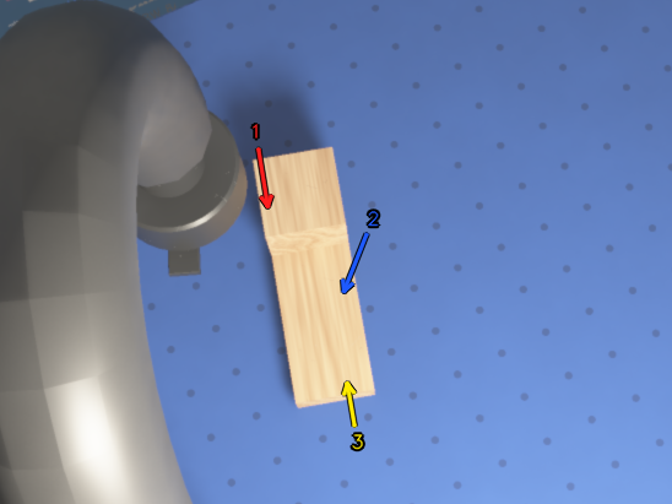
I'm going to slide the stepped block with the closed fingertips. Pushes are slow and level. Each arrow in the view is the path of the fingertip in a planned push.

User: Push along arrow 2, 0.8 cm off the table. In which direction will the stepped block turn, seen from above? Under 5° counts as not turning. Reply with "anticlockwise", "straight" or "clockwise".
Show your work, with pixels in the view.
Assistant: The push goes from [366, 234] to [343, 291].
In the view, it goes mostly down.
The center of mass is at [310, 250]. Projected to the push's height, it's at [311, 256].
The push's line passes right of the center of mass.
Pushing down, right of the center of mass, turns it clockwise.
Answer: clockwise
